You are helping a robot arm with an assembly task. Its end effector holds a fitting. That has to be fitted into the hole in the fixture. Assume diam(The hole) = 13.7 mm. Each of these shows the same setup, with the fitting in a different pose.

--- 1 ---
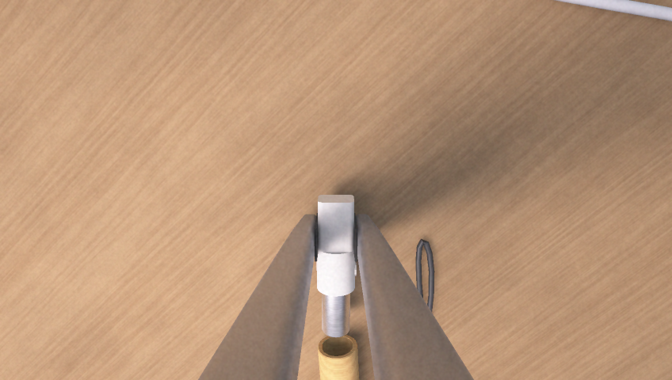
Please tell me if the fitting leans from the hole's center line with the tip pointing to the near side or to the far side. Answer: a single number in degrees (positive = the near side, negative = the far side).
0
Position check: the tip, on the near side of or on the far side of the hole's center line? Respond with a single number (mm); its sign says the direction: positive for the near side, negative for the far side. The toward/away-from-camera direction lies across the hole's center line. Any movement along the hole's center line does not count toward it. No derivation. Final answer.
1.9
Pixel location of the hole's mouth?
(337, 345)
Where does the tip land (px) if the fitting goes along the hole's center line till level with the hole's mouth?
(337, 348)
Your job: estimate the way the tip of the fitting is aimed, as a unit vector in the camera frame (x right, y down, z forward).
[0.00, 0.97, 0.24]

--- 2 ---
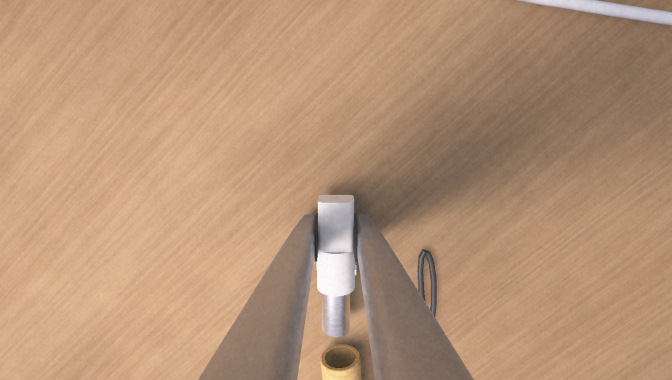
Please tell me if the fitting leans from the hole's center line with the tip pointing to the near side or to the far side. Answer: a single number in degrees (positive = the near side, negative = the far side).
0
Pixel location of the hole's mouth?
(340, 356)
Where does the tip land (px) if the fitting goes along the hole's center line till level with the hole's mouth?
(338, 356)
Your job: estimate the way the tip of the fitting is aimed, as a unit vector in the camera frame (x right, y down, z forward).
[0.00, 0.97, 0.24]

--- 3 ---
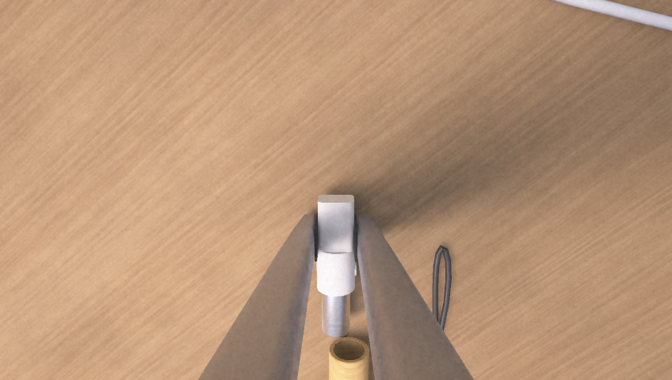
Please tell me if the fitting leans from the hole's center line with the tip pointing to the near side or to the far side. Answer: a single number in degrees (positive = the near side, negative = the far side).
0
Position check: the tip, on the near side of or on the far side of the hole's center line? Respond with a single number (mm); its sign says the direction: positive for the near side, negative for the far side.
-1.2
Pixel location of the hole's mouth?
(348, 349)
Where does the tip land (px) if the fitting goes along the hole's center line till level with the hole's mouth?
(335, 347)
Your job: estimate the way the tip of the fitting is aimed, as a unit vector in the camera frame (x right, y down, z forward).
[0.00, 0.97, 0.24]

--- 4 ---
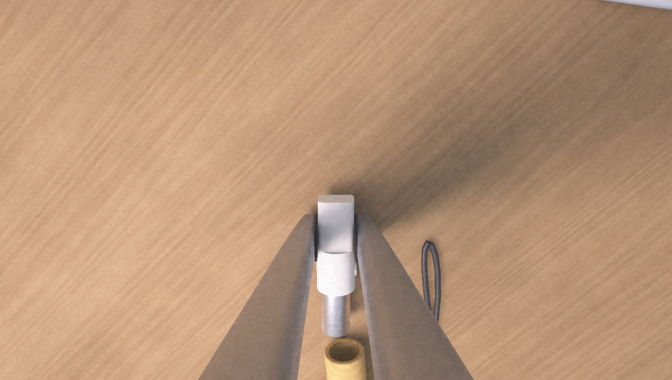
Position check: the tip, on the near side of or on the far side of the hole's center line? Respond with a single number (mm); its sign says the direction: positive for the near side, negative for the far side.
-0.7
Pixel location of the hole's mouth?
(344, 350)
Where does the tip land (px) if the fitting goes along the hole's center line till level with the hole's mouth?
(338, 350)
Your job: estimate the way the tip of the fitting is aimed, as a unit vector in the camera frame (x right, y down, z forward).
[0.00, 0.97, 0.24]

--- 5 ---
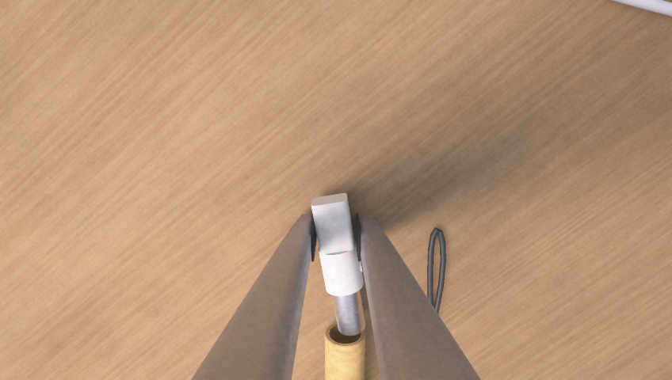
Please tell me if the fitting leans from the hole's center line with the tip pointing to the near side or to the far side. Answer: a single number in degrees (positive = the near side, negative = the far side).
-1
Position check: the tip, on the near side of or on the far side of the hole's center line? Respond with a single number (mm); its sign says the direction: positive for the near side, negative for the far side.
-1.2
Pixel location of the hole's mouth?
(345, 333)
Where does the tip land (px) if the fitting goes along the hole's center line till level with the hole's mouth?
(352, 331)
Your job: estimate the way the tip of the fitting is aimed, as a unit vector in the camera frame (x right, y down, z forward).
[0.16, 0.95, 0.25]
